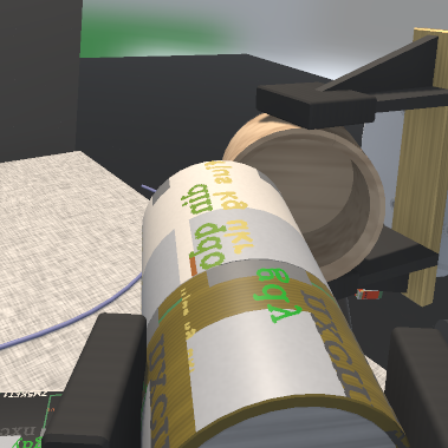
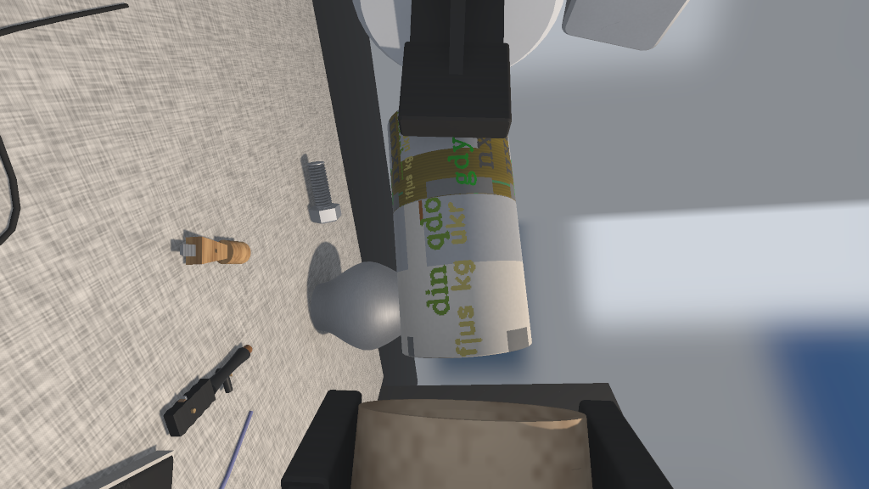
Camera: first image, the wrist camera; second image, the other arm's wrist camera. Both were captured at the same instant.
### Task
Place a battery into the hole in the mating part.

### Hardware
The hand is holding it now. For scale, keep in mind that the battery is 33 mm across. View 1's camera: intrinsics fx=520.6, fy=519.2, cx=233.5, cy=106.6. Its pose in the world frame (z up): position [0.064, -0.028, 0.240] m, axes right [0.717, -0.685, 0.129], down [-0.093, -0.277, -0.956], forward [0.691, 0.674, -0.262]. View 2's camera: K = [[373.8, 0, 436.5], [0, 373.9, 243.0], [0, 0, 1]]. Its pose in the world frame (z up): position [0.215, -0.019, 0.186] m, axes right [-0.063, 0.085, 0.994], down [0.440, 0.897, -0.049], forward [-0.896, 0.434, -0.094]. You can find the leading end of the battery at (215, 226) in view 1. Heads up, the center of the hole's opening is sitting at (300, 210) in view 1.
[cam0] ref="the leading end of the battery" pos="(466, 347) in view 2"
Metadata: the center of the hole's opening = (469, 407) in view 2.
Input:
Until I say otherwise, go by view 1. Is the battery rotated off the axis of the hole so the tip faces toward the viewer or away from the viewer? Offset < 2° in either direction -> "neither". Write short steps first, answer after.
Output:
If it were straight, the battery would be seen about 25° from end-on
It's seen about 33° from end-on
Its tail end leans 33 - 25 = 8° away from the viewer, so its tip points toward the viewer
Answer: Toward
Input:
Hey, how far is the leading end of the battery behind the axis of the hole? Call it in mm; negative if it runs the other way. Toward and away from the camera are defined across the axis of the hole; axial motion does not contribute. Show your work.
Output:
View 1: tip at (215, 226), hole at (300, 210)
View 2: tip at (466, 347), hole at (469, 407)
Let g be the gap along the axis, d the offset away from view 1's camera, and s the offset to the right in view 1
s ≈ -20.3 mm
In view 1 it looks -0.9 mm out along the axis: 0.41 g + 0.9 d + 0.17 s = -0.9
In view 2 it looks 14.1 mm out along the axis: 1.0 g - 0.01 d - 0.08 s = 14.1
Solving: g = 12.4 mm, d = -2.8 mm
Answer: -2.8
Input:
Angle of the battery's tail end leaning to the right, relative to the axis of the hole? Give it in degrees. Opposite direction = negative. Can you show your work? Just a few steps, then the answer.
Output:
Tip at (215, 226)
50 mm back along its center line: (263, 421)
If it were straight, that would be at (194, 389)
The difference has a component of 64.8 px to the right
At about 7.4 px/mm, that's 64.8 / 7.4 = 8.8 mm
Its tail end leans asin(8.8 / 50) = 10° that way, so its tip points to the left
Answer: 10
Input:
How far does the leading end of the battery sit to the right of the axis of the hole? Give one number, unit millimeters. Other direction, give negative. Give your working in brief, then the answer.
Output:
Tip at (215, 226), hole at (300, 210)
Gap along the axis ≈ 12.5 mm
Pushed straight in, it lands at (218, 204)
Its miss has a component of 81.4 px to the left
Scale that way ≈ 4.01 px/mm
Offset = 81.4 / 4.01 = 20.3 mm
Answer: -20.3
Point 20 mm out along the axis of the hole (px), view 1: (310, 248)
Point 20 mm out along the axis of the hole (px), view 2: (470, 304)
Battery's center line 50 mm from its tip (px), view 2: (449, 161)
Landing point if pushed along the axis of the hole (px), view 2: (465, 400)
